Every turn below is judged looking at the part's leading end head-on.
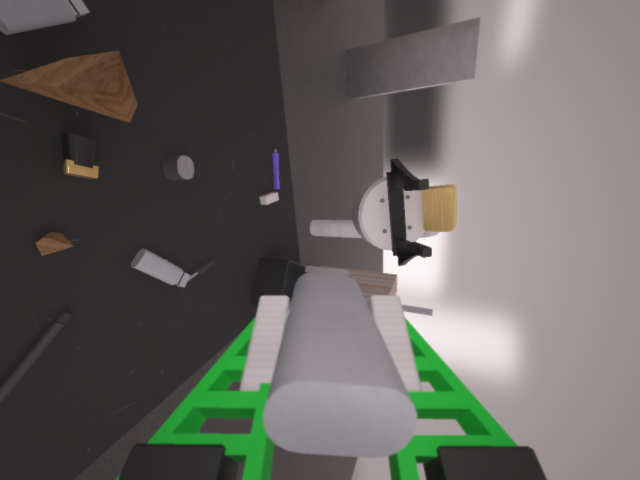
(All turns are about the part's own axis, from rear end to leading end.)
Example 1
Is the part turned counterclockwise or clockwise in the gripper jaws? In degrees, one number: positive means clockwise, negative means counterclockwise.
-7.1
